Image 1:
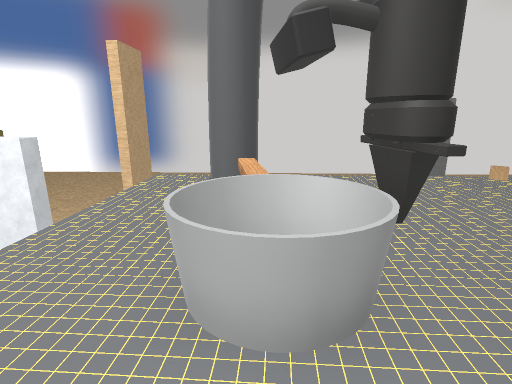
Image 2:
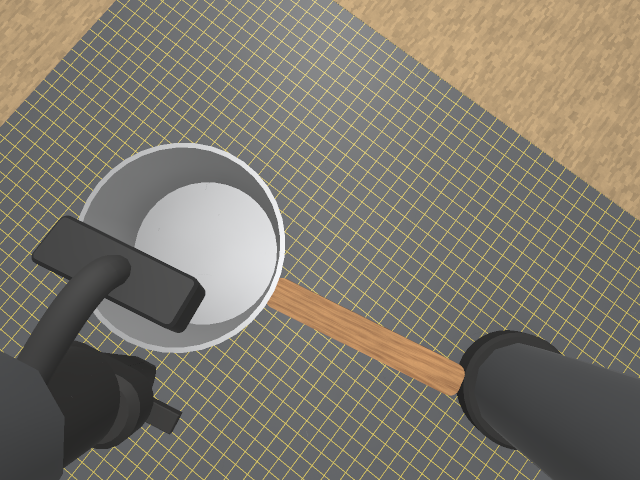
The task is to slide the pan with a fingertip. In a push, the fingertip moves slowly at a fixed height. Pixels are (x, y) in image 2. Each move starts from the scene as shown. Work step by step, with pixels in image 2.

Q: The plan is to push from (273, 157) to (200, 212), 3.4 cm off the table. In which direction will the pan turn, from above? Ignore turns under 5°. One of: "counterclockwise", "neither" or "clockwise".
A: Center of mass: (207, 254)
Looking along the push, its line passes 2.8 cm right of the center of mass.
Pushing on the right turns it counterclockwise.
Answer: counterclockwise

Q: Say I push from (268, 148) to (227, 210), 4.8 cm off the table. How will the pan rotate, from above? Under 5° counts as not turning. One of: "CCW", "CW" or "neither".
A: Center of mass: (207, 254)
The line of the push goes through the center of mass.
That leaves almost no lever to turn it.
Answer: neither

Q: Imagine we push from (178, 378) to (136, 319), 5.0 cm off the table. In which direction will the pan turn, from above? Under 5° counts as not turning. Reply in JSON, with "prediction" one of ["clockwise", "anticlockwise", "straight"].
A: Center of mass: (207, 254)
Looking along the push, its line passes 6.3 cm left of the center of mass.
Pushing on the left turns it clockwise.
Answer: {"prediction": "clockwise"}
